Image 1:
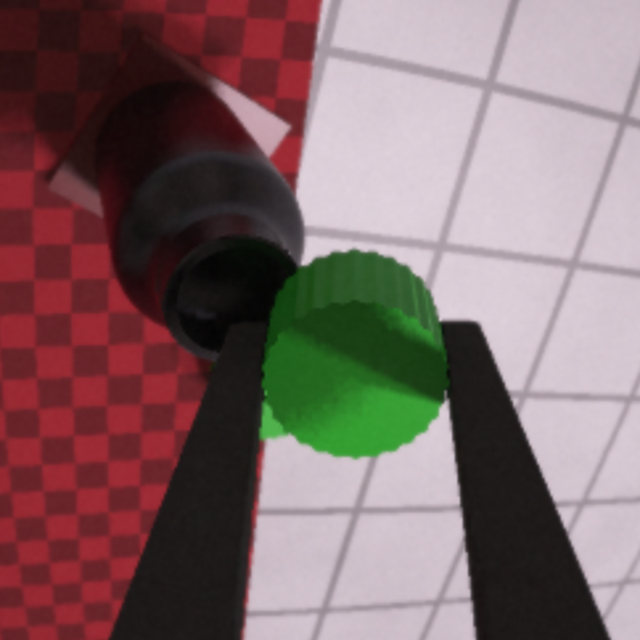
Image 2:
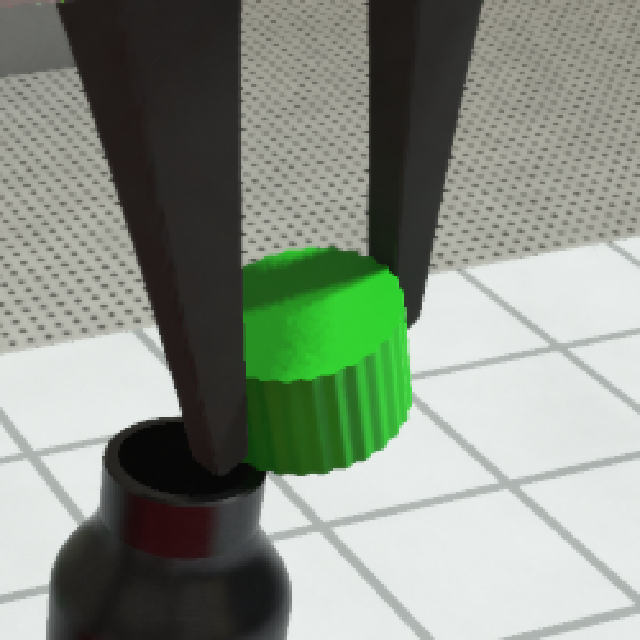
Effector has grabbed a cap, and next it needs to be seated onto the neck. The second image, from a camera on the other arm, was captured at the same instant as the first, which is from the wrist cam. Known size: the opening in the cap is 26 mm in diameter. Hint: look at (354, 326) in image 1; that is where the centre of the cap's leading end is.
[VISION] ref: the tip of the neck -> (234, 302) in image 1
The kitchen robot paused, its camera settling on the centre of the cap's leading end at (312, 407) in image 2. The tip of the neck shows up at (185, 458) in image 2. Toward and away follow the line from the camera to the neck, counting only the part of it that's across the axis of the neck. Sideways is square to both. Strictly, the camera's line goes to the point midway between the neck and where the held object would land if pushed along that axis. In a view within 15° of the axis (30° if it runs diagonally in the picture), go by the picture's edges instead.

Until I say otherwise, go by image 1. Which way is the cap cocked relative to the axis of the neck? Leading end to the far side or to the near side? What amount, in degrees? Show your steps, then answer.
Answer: Leading end at (354, 326)
10 mm back along its center line: (355, 355)
If it were straight, that would be at (373, 355)
The difference has a component of 7.0 px to the near side
At about 4.83 px/mm, that's 7.0 / 4.83 = 1.4 mm
Its tail end leans asin(1.4 / 10) = 8° that way, so its leading end points to the far side
Answer: 8° to the far side

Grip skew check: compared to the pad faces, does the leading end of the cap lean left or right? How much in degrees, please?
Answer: 0°

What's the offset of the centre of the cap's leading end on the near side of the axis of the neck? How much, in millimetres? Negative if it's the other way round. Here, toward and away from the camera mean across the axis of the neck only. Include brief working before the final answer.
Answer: Image 1: leading end at (354, 326), neck at (234, 302)
Image 2: leading end at (312, 407), neck at (185, 458)
Let g be the gap along the axis, d the offset away from image 1's camera, and s the offset to the right in image 1
s ≈ 16.0 mm
In image 1 it looks 12.5 mm out along the axis: 0.5 g + 0.86 d - 0.09 s = 12.5
In image 2 it looks 9.5 mm out along the axis: 0.84 g - 0.19 d + 0.5 s = 9.5
Solving: g = 4.8 mm, d = 13.4 mm
Answer: -13.4

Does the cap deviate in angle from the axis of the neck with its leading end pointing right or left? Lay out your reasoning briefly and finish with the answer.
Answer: Leading end at (354, 326)
10 mm back along its center line: (355, 355)
If it were straight, that would be at (373, 355)
The difference has a component of 16.9 px left
At about 6.03 px/mm, that's 16.9 / 6.03 = 2.8 mm
Its tail end leans asin(2.8 / 10) = 16° that way, so its leading end points right
Answer: Right
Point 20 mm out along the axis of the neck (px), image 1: (261, 362)
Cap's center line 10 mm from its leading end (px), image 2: (305, 357)
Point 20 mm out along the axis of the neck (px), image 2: (199, 340)
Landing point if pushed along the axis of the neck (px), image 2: (307, 434)
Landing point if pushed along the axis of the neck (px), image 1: (346, 313)

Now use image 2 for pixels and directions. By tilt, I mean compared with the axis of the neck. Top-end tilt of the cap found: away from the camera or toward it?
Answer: The top end is tilted 13° toward the camera.

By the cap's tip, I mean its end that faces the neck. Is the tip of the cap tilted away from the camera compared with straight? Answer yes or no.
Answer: yes
